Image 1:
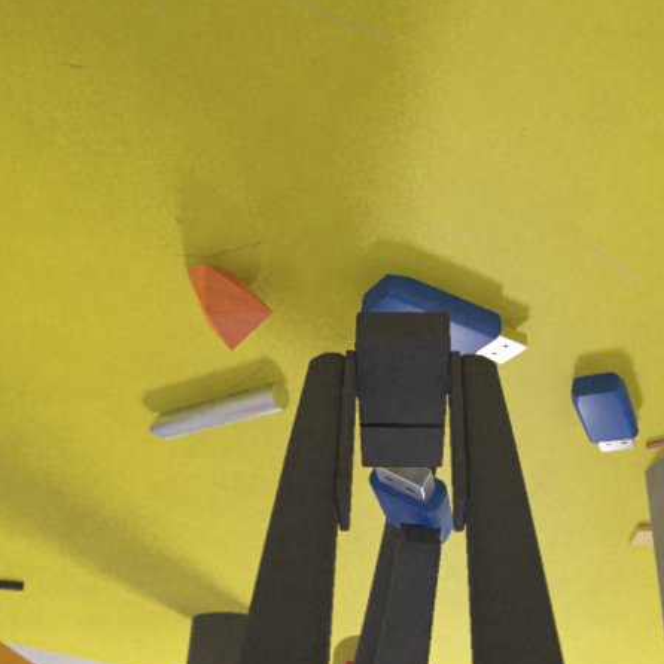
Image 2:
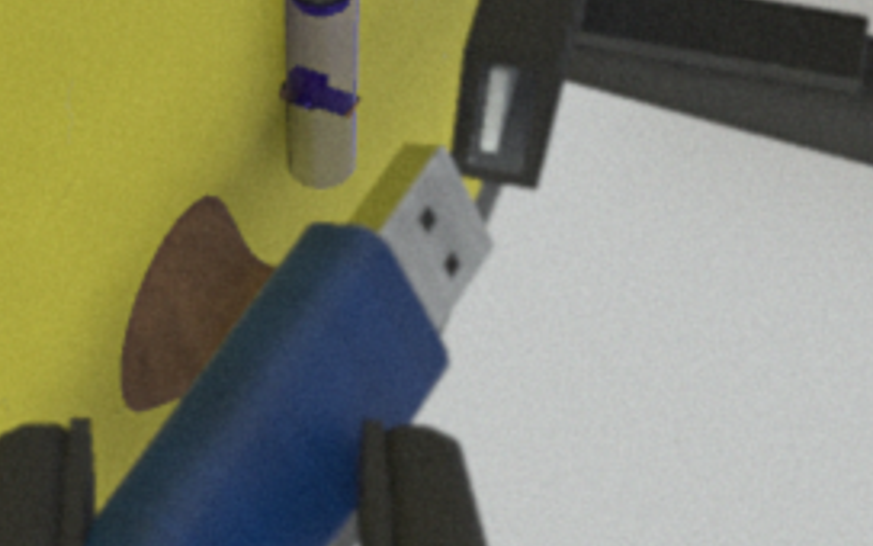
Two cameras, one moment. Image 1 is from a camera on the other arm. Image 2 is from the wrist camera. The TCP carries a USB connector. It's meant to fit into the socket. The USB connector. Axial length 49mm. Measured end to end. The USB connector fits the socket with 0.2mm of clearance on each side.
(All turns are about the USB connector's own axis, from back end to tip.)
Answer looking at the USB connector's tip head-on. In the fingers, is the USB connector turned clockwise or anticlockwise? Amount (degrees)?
32.6 degrees clockwise

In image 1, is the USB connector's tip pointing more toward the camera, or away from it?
toward
